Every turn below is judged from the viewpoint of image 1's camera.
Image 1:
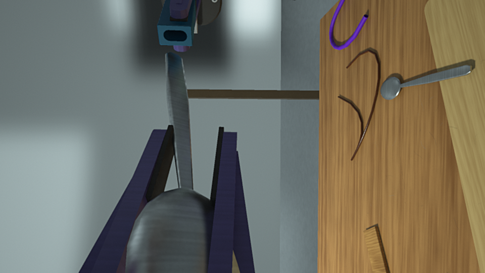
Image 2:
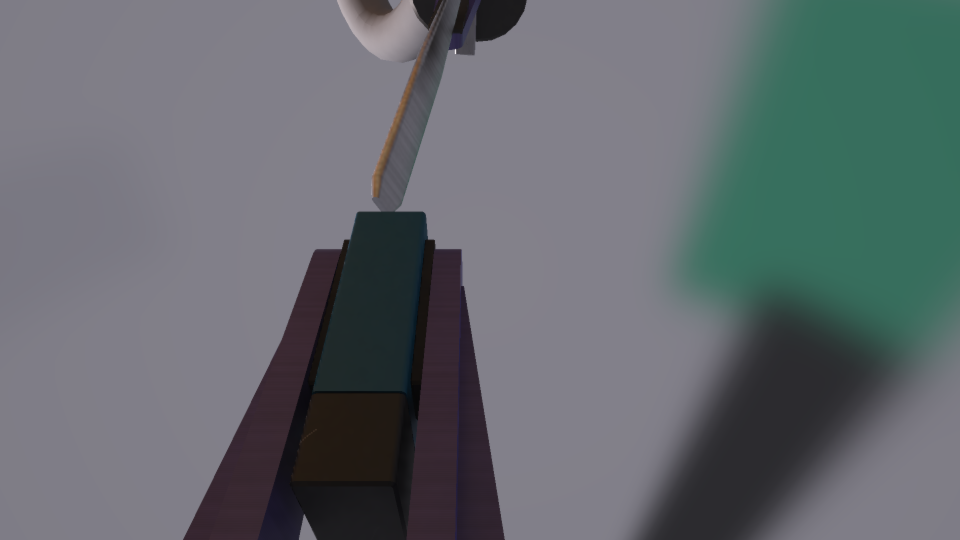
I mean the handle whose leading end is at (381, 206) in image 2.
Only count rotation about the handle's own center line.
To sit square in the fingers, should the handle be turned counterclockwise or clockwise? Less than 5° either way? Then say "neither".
counterclockwise
